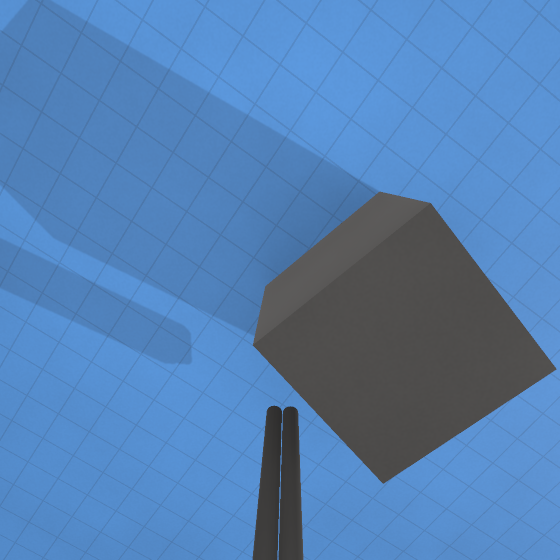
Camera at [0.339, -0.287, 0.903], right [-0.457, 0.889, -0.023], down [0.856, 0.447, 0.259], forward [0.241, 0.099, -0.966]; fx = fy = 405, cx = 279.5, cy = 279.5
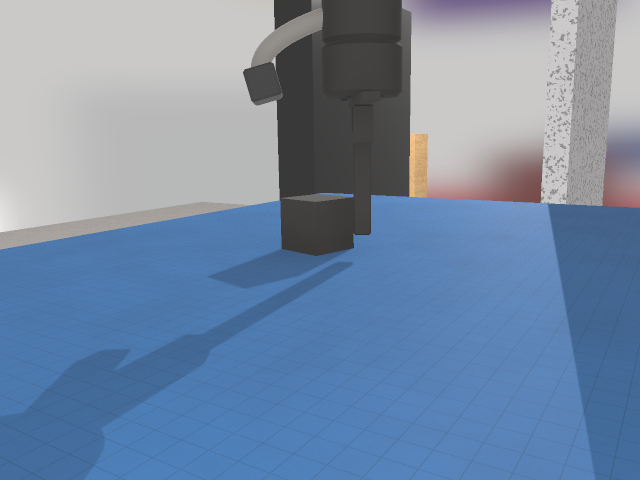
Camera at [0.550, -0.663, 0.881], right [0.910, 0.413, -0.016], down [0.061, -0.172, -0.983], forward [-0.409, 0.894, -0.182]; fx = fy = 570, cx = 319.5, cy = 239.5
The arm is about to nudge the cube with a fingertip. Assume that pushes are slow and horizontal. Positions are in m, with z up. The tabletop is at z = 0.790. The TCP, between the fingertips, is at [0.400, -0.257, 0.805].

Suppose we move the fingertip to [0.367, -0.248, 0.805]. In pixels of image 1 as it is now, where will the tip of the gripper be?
[371, 341]

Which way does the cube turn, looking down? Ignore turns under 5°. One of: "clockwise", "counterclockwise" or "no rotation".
counterclockwise
